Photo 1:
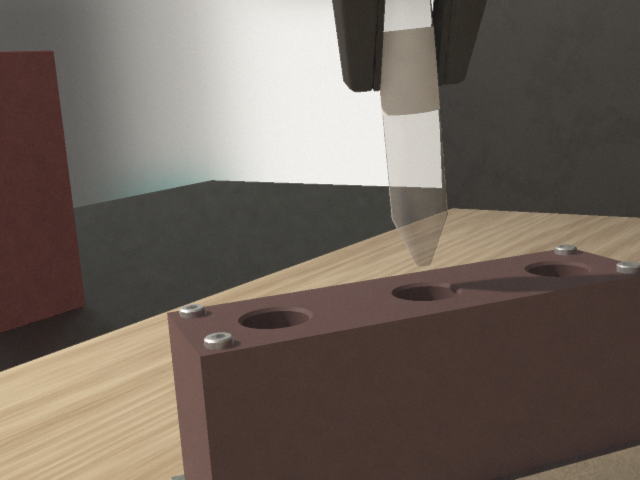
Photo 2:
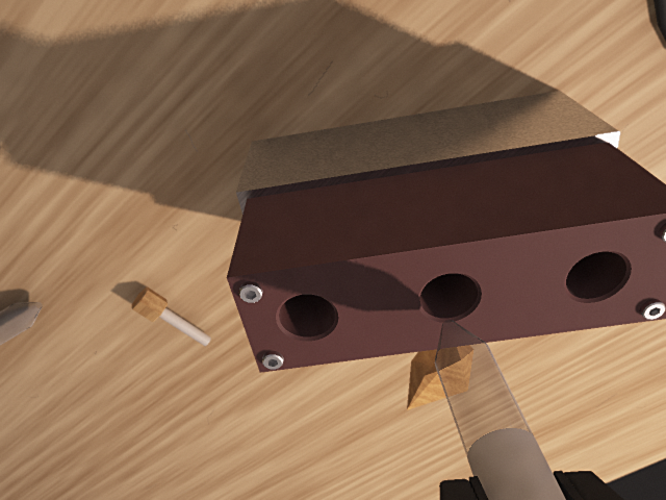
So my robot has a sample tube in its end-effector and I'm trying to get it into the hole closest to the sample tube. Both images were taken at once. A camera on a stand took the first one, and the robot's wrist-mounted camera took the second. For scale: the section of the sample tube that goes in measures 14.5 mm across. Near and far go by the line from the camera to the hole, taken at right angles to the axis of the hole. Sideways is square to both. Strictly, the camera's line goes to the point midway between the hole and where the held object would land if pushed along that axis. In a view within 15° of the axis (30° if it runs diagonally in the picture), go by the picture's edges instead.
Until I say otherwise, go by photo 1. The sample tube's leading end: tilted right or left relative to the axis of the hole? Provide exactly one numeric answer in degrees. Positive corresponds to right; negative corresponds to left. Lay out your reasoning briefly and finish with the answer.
Leading end at (423, 264)
50 mm back along its center line: (407, 72)
If it were straight, that would be at (415, 71)
The difference has a component of 8.2 px left
At about 4.01 px/mm, that's 8.2 / 4.01 = 2.0 mm
Its back end leans asin(2.0 / 50) = 2° that way, so its leading end points right
Answer: +2

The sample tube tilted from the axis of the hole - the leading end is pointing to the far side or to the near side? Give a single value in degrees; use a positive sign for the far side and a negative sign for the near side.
+2

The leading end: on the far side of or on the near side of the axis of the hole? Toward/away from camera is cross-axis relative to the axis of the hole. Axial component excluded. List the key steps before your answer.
Photo 1: leading end at (423, 264), hole at (426, 291)
Photo 2: leading end at (448, 324), hole at (449, 298)
Let g be the gap along the axis, d the offset away from photo 1's camera, and s the offset to the right in photo 1
s ≈ -0.4 mm
In photo 1 it looks 7.1 mm out along the axis: 0.96 g + 0.27 d = 7.1
In photo 2 it looks -2.7 mm across the axis (right is positive): -0.65 d - 0.76 s = -2.7
Solving: g = 6.1 mm, d = 4.6 mm
Answer: far side
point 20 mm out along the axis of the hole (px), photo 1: (423, 215)
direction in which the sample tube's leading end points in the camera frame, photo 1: [0.11, 0.97, 0.23]
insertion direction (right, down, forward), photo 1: [0.06, 0.98, 0.20]
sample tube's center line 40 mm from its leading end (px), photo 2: (501, 449)
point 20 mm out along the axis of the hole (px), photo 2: (467, 349)
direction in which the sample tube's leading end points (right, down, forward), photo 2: [-0.08, -0.53, 0.85]
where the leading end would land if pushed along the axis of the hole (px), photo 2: (443, 310)
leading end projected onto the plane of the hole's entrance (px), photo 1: (424, 286)
